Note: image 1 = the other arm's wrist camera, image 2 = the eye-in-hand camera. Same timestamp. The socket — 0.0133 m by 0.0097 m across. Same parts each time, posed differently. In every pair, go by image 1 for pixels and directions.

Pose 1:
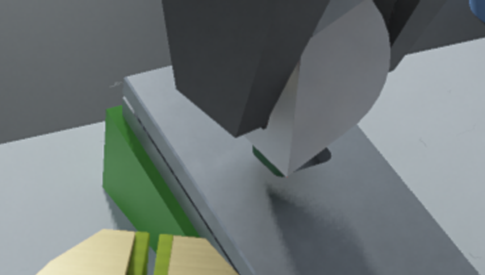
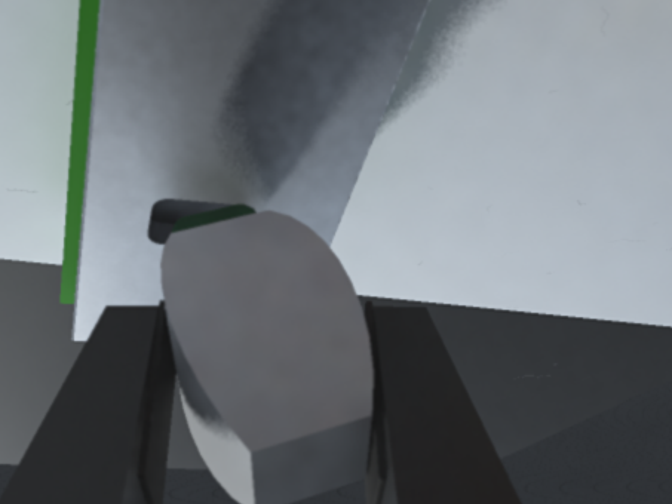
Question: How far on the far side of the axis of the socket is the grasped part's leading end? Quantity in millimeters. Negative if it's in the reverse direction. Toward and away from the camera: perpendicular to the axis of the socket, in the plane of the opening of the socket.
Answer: -2.6
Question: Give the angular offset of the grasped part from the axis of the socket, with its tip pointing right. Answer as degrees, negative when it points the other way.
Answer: +4
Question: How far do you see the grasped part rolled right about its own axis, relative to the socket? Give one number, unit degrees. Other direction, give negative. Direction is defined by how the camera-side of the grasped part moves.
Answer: +14
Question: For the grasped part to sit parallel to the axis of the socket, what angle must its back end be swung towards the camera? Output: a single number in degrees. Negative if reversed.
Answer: -13
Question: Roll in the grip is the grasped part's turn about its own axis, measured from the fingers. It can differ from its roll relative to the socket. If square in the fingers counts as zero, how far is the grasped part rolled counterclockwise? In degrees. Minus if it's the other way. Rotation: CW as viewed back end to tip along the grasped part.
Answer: +1
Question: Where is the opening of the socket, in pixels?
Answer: (293, 150)

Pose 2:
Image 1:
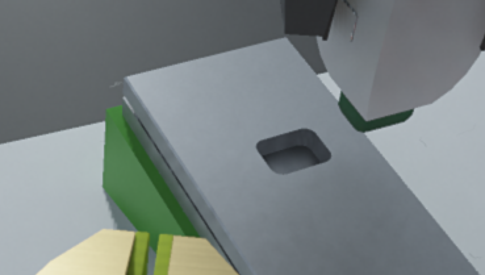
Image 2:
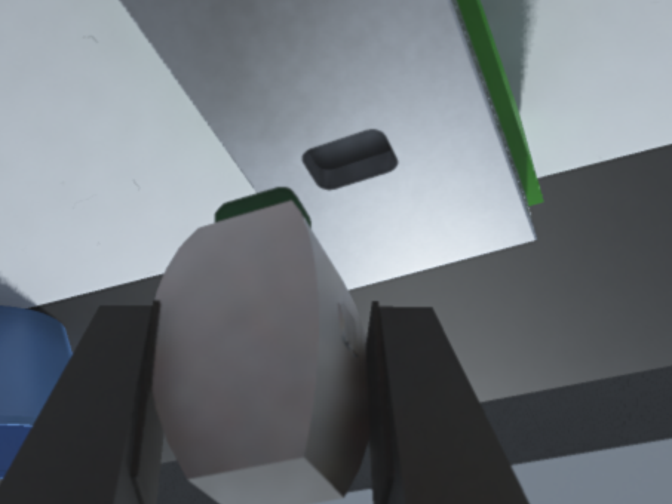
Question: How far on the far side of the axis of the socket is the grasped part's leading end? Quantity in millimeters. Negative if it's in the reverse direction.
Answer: +3.8
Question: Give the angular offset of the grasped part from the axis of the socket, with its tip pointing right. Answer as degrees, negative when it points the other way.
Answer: +3
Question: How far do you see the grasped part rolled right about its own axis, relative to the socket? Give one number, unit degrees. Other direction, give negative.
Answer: -3
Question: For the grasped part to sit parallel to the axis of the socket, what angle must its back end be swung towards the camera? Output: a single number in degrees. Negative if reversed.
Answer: +1
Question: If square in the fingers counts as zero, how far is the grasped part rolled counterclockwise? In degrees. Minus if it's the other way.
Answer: +22
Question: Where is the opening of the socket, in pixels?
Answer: (293, 150)

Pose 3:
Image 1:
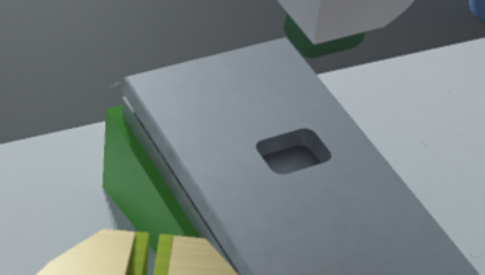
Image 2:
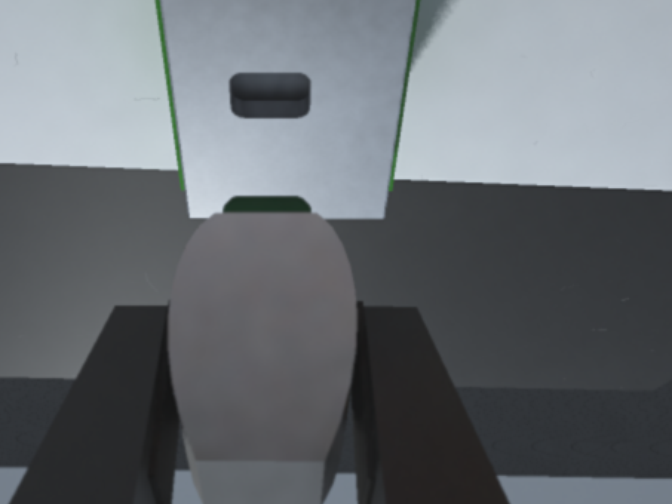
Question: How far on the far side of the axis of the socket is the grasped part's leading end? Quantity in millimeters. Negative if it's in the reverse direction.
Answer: 0.0
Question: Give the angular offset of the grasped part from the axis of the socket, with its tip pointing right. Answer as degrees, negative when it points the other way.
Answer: 0
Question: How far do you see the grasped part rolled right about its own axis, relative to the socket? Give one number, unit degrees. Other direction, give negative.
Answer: 0
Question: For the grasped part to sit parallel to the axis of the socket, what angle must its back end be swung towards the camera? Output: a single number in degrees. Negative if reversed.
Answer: 0
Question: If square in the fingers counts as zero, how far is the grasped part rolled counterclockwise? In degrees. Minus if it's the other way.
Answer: 0
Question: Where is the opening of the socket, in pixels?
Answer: (293, 150)

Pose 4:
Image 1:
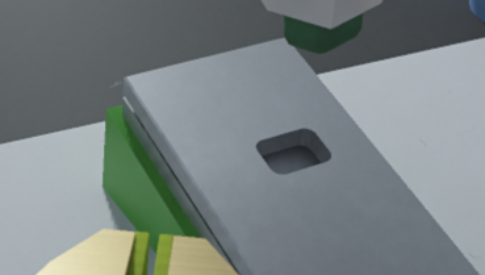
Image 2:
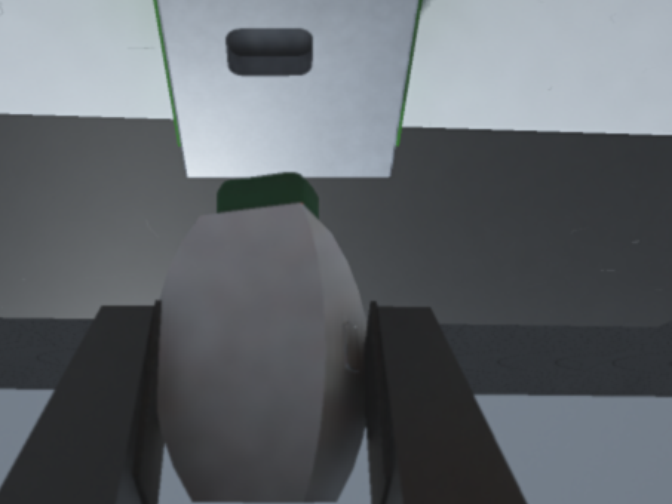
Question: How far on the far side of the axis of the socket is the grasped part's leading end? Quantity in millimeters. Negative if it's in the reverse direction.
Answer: -0.4
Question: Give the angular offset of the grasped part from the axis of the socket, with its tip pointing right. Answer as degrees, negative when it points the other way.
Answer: +11
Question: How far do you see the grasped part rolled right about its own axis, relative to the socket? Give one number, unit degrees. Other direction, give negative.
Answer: +20
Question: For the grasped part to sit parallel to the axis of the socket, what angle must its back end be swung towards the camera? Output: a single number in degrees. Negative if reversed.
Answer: +13
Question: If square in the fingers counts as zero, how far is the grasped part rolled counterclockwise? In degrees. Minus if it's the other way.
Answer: +20
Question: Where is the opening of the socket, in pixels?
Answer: (293, 150)

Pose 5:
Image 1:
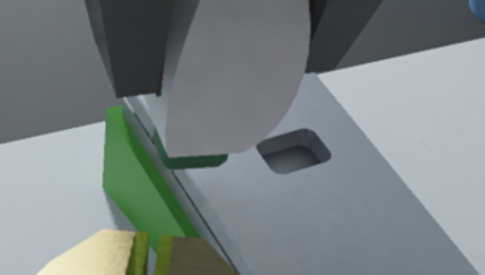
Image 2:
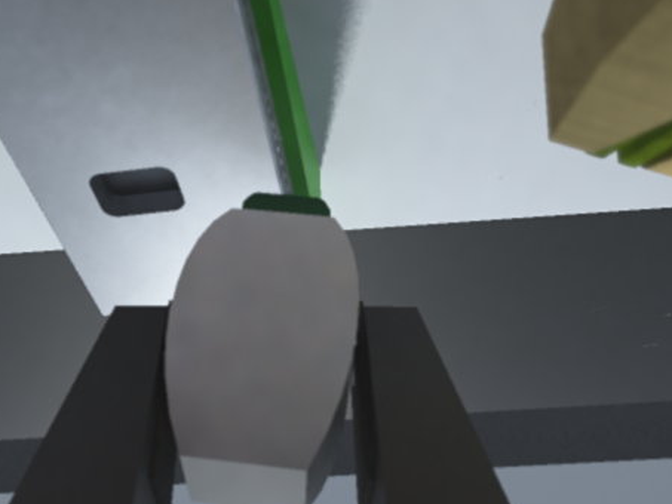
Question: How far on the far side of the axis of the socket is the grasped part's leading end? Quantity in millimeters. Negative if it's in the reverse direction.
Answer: -12.7
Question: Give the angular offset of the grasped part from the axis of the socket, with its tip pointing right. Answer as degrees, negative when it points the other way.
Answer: -5
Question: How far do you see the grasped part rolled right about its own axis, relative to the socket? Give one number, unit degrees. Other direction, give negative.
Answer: -9
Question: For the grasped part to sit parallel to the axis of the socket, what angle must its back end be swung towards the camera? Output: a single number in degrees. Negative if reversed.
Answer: +4
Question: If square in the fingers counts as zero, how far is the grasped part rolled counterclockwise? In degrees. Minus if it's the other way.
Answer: 0
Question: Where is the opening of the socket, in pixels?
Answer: (293, 150)

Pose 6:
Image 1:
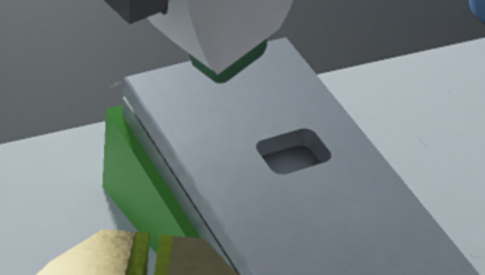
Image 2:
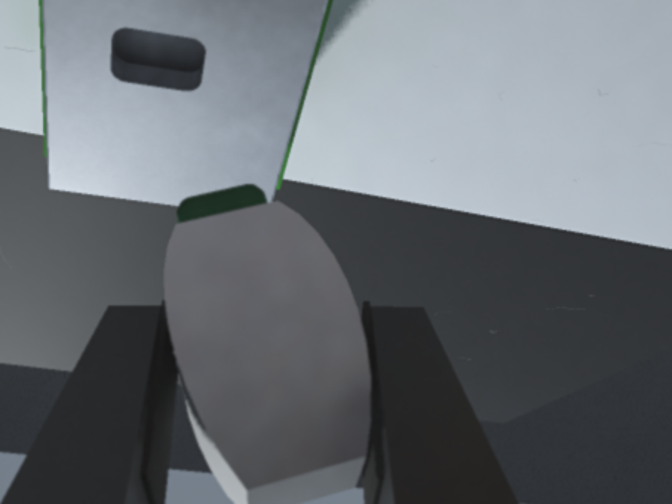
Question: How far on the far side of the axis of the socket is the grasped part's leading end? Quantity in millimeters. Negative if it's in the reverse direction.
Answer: +0.9
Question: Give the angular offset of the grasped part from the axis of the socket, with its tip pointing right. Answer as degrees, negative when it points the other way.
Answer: +17
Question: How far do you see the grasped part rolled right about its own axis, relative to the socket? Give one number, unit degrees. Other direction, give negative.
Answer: +11
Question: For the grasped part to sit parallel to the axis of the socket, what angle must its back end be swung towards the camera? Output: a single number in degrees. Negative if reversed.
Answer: -7
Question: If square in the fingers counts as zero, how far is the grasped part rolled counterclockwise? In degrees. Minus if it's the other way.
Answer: -1
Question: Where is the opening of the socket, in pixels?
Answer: (293, 150)
